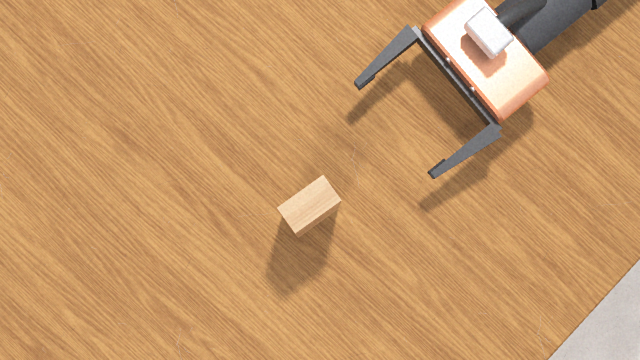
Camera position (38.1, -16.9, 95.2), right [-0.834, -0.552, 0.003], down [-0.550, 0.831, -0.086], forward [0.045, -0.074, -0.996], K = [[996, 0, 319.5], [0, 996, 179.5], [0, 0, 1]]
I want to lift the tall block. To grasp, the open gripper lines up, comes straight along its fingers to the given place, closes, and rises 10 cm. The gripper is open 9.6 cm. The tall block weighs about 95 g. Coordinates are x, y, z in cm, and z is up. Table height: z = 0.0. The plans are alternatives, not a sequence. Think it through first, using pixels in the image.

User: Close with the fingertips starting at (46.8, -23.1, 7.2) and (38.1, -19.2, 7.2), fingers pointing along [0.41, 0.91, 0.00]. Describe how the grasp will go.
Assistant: Open fingertips: (273, 153) and (330, 244)
Their height above the table: 7.2 cm
Way in: clear.
The fingers overlap it by 2.6 cm from their tips.
Width at the pads: 2.8 cm
Once gripped, the pads press on it about 5° from head-on.
Weight: about 95 g
Center of mass: (309, 208)
The pads can hold that.
Answer: It's held firmly, and lifts cleanly.

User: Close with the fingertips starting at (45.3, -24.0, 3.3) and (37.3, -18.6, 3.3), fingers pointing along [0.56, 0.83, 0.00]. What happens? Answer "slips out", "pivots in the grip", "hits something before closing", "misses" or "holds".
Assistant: Open fingertips: (294, 158) and (333, 254)
Their height above the table: 3.3 cm
Way in: clear.
The fingers overlap it by 2.1 cm from their tips.
Width at the pads: 2.9 cm
Once gripped, the pads press on it head-on.
Weight: about 95 g
Center of mass: (309, 208)
The pads can hold that.
Answer: holds

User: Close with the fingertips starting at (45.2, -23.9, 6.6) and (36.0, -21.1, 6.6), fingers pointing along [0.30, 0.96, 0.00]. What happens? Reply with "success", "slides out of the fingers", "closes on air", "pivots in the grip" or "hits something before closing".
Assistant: Open fingertips: (293, 156) and (362, 239)
Their height above the table: 6.6 cm
Way in: clear.
The fingers overlap it by 0.6 cm from their tips.
Width at the pads: 2.6 cm
Once gripped, the pads press on it head-on.
Weight: about 95 g
Center of mass: (309, 208)
The pads can hold that.
Answer: success

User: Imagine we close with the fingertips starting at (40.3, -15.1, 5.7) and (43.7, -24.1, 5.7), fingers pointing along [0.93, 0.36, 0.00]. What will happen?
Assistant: Open fingertips: (285, 269) and (307, 165)
Their height above the table: 5.7 cm
Way in: clear.
The fingers overlap it by 3.6 cm from their tips.
Width at the pads: 5.1 cm
Once gripped, the pads press on it head-on.
Weight: about 95 g
Center of mass: (309, 208)
The pads can hold that.
Answer: It's held firmly, and lifts cleanly.

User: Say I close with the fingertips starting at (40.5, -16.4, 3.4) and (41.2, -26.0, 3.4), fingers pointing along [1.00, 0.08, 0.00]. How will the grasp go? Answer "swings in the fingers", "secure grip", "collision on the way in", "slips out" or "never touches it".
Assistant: Open fingertips: (291, 255) and (342, 165)
Their height above the table: 3.4 cm
Way in: clear.
The fingers overlap it by 1.6 cm from their tips.
They meet a corner or a slope.
That's too steep for friction to hold.
Answer: slips out
